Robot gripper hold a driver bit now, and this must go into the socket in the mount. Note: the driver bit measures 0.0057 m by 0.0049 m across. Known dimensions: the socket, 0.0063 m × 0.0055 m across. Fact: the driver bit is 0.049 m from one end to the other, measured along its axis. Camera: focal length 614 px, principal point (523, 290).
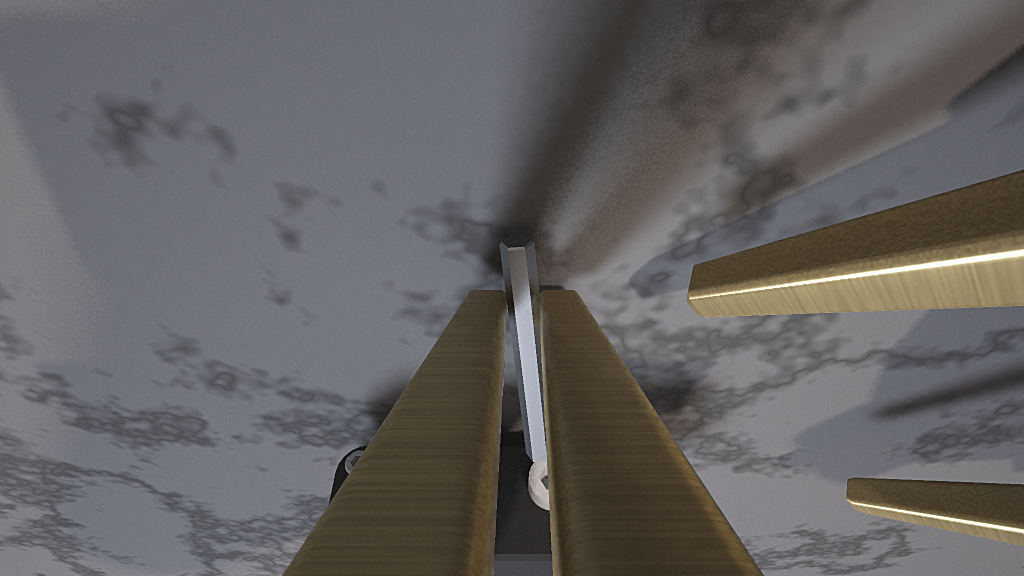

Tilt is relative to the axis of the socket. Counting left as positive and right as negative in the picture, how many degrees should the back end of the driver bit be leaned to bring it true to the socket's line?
-6.8°
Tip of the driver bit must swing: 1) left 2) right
1
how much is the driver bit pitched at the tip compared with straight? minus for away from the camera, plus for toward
+16.4°
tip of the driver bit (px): (540, 453)
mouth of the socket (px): (553, 477)
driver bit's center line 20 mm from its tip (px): (531, 378)
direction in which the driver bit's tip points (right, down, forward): [0.09, 0.84, 0.54]
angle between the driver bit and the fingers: 79.7°
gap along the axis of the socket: 11 mm
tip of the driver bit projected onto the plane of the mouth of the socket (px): (539, 476)
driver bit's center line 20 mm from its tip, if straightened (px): (542, 403)
